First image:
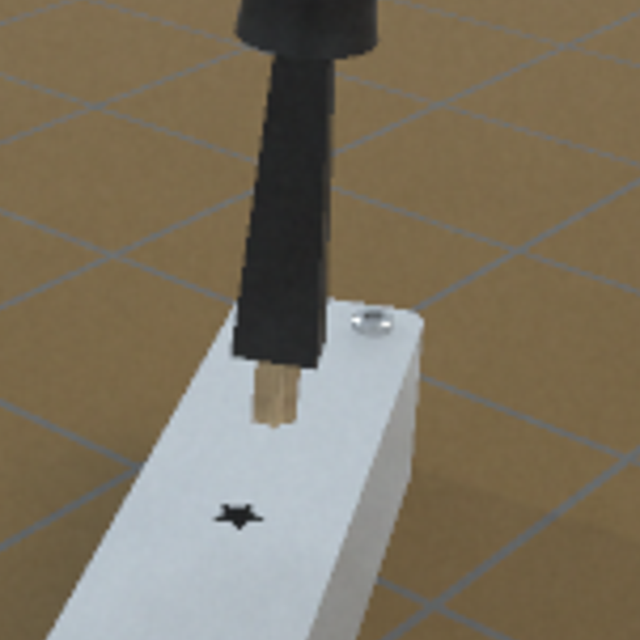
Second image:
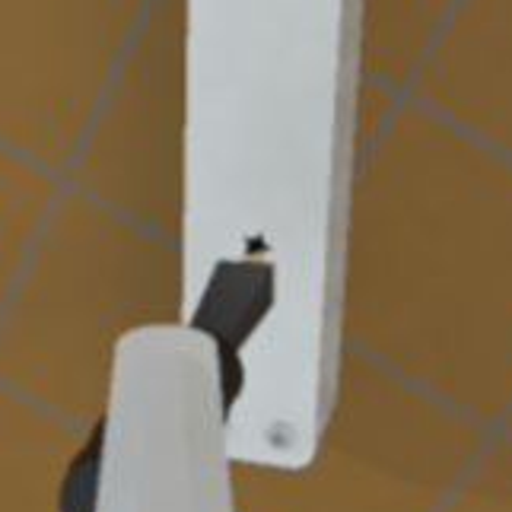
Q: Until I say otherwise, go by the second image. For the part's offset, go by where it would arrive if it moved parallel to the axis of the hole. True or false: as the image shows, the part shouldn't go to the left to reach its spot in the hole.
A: False

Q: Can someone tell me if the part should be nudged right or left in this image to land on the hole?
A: It should be nudged left.

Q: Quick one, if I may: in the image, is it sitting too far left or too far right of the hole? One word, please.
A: right

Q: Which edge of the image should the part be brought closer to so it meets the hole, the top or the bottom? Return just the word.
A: bottom

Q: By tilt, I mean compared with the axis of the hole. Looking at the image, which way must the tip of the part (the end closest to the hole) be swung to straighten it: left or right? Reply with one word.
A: right
